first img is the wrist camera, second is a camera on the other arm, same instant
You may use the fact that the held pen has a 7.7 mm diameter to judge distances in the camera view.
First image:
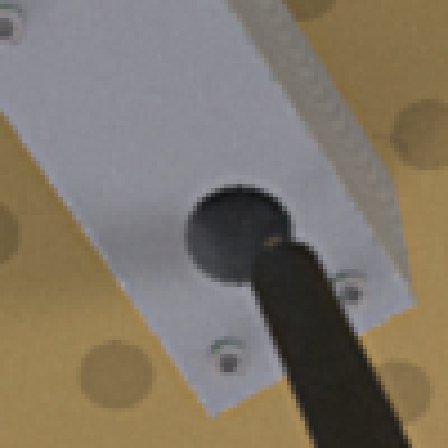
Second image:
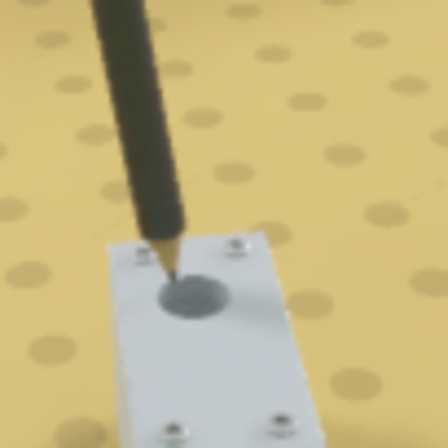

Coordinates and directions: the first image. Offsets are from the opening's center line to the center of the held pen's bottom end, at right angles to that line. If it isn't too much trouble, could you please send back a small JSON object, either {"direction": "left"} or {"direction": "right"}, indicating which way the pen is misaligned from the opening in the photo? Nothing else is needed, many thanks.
{"direction": "right"}
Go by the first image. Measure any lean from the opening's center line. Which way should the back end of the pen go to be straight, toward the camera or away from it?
Away from the camera, by 2°.
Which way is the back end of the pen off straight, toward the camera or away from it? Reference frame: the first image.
Toward the camera, by 2°.
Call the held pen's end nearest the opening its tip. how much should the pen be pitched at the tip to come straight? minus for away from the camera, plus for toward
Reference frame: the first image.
+2°
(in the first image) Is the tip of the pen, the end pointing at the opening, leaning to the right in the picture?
No
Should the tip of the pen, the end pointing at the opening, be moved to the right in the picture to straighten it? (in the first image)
Yes
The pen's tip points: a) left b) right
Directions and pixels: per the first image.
a
